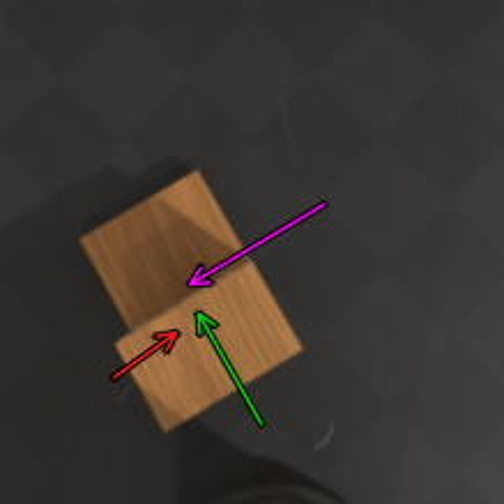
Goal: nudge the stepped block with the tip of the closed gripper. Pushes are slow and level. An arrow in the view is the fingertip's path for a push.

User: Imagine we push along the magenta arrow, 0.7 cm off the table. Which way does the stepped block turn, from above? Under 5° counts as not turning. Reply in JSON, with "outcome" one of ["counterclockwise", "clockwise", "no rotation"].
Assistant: {"outcome": "counterclockwise"}
